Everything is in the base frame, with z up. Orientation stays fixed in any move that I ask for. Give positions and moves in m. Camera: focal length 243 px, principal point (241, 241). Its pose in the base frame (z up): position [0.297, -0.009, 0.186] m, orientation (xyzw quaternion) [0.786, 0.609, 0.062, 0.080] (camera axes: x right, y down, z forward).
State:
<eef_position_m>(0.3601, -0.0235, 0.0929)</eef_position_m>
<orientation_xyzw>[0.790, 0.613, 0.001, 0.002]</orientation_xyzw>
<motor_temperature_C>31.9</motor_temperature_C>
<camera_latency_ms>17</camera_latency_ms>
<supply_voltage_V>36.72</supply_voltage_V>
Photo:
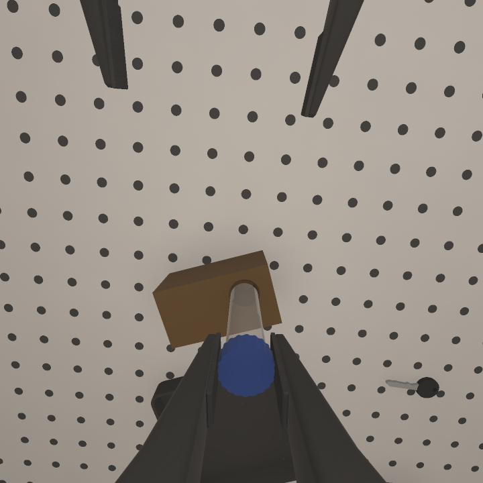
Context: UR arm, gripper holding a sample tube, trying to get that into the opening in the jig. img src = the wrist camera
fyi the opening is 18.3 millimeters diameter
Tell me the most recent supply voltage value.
36.72 V
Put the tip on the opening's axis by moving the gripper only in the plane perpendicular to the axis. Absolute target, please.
(0.3601, -0.0234, 0.0929)
